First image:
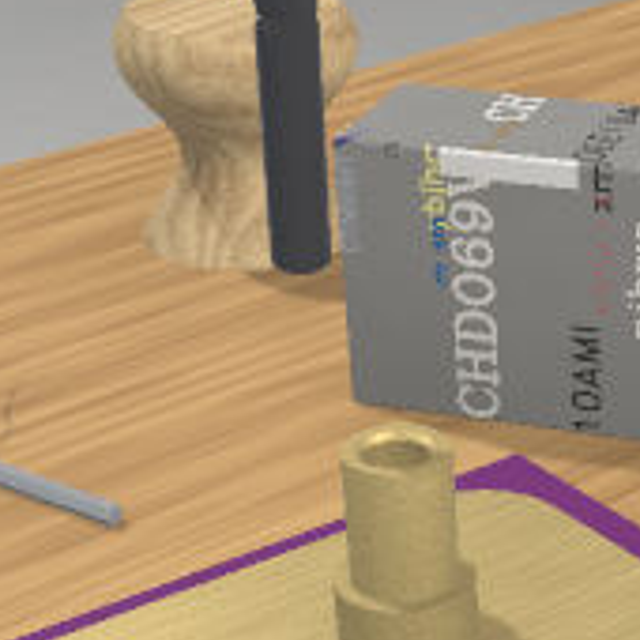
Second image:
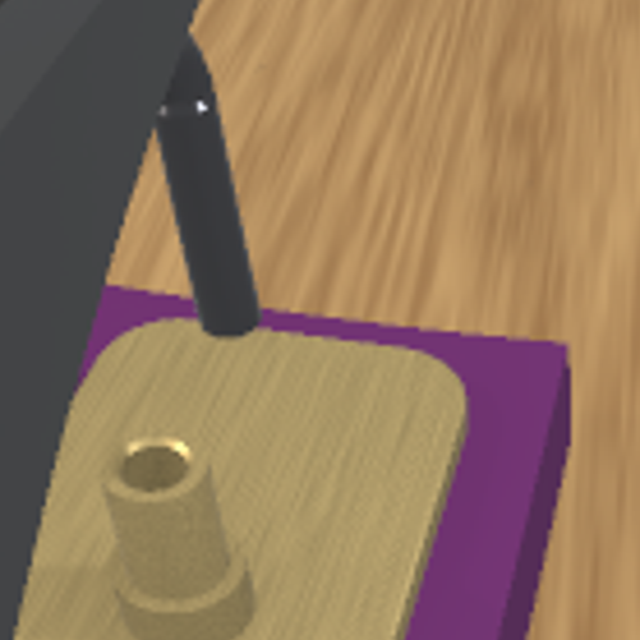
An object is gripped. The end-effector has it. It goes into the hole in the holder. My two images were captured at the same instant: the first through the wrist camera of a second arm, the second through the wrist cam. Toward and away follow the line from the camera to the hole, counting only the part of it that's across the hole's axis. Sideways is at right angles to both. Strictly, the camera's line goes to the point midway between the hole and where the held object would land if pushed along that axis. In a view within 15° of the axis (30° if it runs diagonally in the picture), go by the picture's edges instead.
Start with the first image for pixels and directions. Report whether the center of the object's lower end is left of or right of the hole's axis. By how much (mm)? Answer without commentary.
Left, 8.9 mm
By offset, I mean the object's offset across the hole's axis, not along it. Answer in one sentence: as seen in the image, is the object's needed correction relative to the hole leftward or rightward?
Its needed correction is rightward.
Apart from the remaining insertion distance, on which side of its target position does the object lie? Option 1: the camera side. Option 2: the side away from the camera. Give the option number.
2
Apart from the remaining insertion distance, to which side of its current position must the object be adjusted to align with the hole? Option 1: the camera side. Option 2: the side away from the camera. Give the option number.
1
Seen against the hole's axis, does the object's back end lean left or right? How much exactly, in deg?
Right, 1°
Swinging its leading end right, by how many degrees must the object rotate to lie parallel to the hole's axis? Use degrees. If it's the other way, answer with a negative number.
1
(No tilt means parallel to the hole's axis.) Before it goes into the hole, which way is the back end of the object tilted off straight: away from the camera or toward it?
The back end is tilted 4° toward the camera.
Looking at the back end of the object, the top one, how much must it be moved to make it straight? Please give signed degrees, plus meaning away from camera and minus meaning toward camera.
+4°
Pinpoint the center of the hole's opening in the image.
[396, 449]
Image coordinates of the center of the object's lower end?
[301, 264]
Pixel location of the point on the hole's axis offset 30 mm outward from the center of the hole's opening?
[380, 198]
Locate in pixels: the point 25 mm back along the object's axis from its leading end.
[288, 46]
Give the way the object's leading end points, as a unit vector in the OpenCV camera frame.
[-0.05, 0.82, 0.56]
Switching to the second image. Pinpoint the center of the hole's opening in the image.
[153, 463]
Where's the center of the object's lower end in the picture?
[232, 324]
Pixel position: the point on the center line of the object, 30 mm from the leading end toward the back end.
[178, 78]
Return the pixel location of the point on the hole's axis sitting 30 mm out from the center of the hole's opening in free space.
[108, 253]
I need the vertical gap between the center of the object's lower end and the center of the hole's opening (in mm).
19.8 mm
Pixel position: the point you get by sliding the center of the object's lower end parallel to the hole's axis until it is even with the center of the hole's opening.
[255, 458]
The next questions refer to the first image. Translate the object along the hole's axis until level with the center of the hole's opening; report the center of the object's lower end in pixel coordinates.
[315, 424]
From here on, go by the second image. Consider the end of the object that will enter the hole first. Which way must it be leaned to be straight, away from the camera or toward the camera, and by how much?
Away from the camera, 2°
